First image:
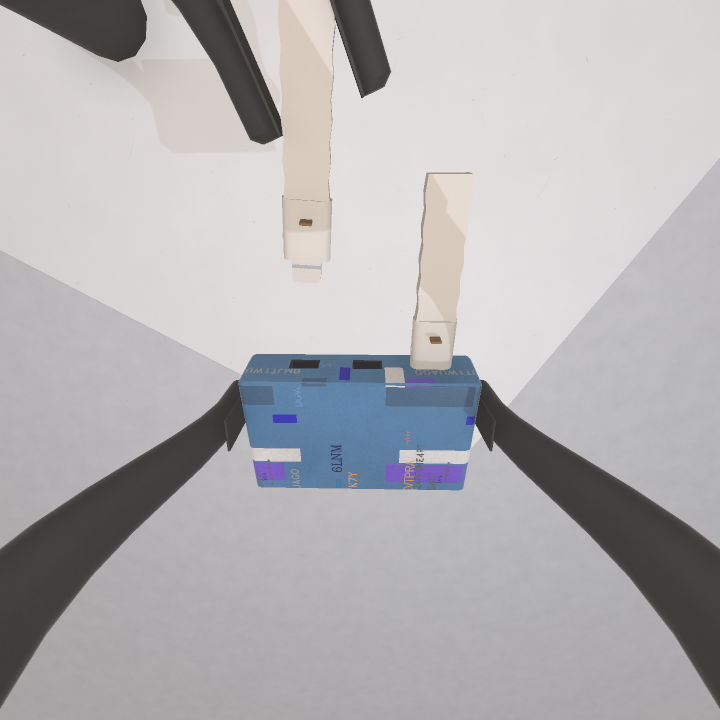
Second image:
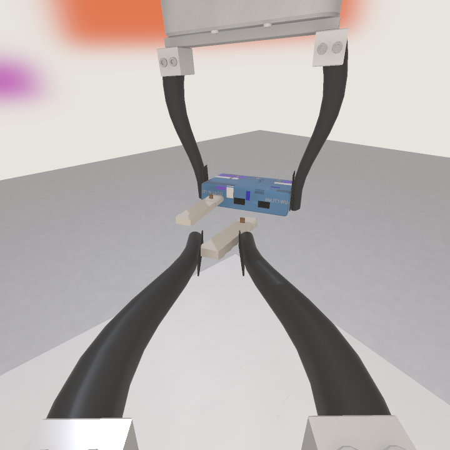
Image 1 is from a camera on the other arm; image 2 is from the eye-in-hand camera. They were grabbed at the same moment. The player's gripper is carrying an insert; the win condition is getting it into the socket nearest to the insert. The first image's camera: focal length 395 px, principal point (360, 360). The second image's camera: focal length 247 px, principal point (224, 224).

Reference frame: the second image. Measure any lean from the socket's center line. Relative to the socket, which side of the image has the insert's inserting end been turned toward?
Right
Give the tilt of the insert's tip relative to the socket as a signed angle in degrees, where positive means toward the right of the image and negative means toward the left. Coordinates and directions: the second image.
+5°
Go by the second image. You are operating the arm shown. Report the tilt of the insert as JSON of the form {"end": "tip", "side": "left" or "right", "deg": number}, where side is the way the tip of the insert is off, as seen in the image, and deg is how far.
{"end": "tip", "side": "right", "deg": 5}
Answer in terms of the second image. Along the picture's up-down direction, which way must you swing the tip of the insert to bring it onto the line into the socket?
Upward
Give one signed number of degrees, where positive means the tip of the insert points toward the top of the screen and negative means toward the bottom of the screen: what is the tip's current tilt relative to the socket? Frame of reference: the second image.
-4
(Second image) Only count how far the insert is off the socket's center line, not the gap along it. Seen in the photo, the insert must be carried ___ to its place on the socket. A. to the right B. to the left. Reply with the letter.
A
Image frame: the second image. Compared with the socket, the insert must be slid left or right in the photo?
Right
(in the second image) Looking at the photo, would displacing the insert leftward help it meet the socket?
No
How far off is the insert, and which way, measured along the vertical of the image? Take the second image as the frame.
3.2 mm toward the bottom
